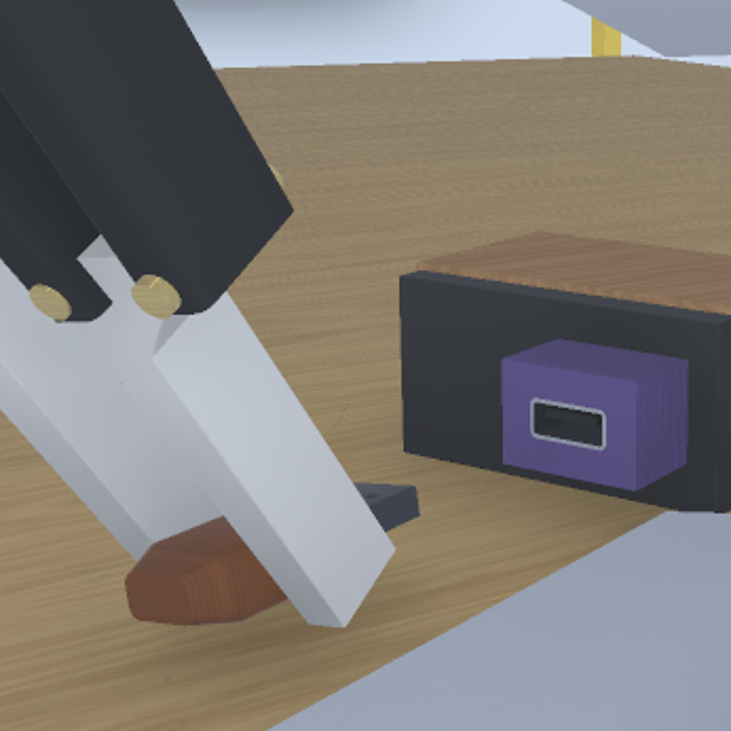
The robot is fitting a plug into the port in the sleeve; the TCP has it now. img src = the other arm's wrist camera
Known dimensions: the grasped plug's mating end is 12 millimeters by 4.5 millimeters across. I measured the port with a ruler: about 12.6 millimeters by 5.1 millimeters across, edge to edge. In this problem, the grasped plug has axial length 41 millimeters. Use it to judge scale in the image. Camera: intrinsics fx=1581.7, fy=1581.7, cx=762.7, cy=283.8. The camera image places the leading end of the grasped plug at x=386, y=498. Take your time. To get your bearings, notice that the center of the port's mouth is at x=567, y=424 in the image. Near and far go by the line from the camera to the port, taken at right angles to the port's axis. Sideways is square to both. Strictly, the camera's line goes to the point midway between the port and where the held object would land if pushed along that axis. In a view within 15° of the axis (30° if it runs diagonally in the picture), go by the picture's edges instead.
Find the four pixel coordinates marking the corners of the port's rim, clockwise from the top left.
x=533, y=401, x=602, y=414, x=602, y=447, x=533, y=433
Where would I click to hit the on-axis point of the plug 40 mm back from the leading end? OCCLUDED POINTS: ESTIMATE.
x=162, y=597
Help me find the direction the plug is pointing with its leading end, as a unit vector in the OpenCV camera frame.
[0.46, -0.18, 0.87]
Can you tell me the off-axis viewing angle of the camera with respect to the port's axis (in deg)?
38 degrees
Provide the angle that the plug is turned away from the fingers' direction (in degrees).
59 degrees
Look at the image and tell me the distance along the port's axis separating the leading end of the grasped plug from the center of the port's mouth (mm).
26.5 mm
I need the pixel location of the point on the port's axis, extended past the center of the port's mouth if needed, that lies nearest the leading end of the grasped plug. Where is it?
x=457, y=473
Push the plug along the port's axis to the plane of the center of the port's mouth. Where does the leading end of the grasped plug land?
x=500, y=448
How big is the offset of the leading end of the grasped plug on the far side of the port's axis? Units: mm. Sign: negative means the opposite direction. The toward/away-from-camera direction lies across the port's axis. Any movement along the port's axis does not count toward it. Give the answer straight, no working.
14.0
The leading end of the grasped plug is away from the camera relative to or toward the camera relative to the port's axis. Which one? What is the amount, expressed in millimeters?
away, 14.0 mm
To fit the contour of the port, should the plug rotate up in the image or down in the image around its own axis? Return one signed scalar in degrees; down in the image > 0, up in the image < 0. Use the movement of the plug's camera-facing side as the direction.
8
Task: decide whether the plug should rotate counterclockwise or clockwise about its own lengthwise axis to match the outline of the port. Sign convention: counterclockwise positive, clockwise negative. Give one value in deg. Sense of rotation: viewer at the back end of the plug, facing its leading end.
-8
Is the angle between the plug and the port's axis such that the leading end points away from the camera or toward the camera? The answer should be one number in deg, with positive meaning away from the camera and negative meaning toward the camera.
0
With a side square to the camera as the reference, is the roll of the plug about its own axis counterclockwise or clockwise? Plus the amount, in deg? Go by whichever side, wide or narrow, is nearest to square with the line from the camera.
clockwise, 20 degrees
